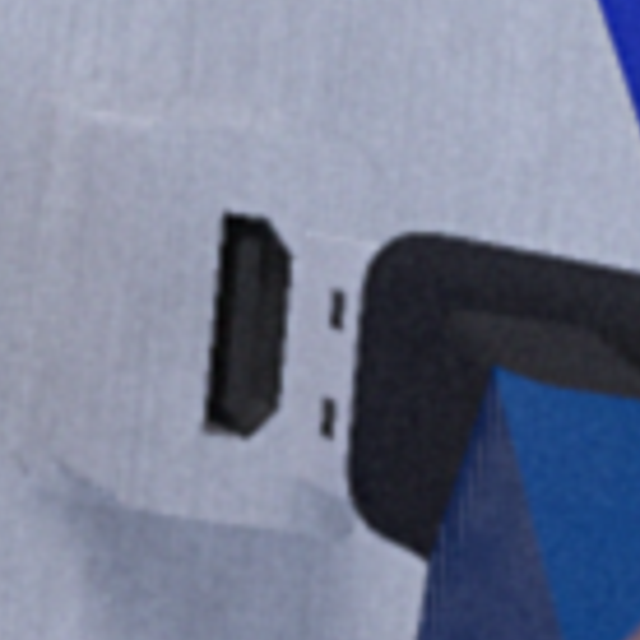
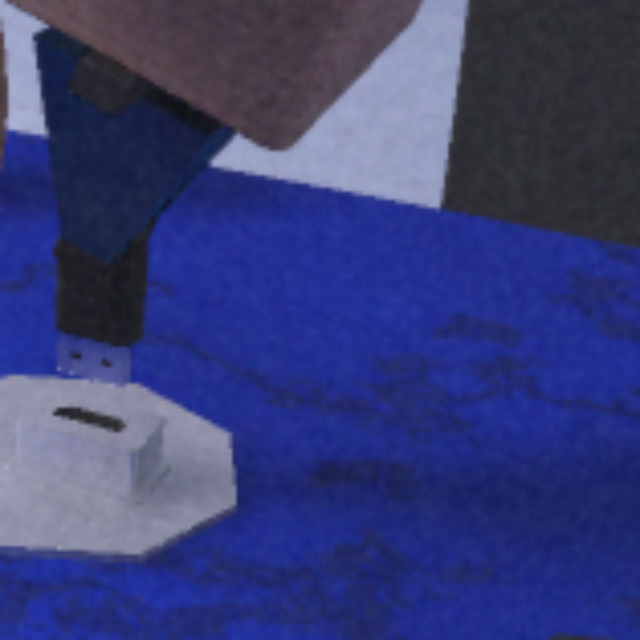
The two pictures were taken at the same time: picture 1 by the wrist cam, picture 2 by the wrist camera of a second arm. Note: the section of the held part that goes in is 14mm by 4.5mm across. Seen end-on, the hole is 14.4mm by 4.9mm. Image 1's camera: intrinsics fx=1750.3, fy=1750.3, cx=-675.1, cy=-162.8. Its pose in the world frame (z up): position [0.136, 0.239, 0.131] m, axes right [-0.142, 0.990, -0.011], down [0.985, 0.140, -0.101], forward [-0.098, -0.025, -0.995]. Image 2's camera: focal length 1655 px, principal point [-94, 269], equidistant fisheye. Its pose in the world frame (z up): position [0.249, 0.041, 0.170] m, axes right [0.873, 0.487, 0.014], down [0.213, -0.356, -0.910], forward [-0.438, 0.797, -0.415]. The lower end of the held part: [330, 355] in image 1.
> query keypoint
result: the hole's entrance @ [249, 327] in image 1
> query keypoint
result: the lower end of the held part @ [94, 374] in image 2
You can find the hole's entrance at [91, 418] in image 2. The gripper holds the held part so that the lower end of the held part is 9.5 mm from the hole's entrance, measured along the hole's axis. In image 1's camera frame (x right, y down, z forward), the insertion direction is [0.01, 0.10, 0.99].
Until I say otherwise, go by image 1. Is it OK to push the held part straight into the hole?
Yes. It's lined up and straight, so push it straight in.

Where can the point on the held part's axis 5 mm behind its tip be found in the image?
[379, 372]

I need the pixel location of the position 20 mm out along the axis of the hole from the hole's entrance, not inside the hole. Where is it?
[440, 392]

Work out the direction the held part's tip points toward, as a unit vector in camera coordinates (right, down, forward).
[0.01, 0.10, 0.99]

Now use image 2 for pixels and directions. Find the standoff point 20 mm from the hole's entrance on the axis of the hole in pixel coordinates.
[98, 324]

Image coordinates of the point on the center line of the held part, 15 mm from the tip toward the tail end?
[99, 303]

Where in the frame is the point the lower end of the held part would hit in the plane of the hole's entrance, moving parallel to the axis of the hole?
[91, 418]

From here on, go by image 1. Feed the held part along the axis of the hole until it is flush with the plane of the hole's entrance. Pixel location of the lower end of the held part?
[249, 327]
